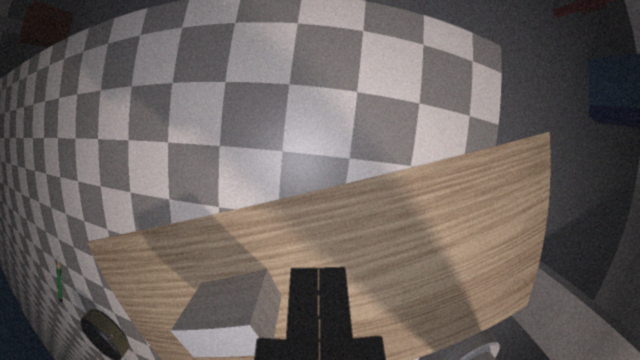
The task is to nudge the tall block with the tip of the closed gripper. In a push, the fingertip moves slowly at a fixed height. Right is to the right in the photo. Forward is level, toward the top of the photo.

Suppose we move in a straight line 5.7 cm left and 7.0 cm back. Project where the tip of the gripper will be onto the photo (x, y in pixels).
(236, 346)

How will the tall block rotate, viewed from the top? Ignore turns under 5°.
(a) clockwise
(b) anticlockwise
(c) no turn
a
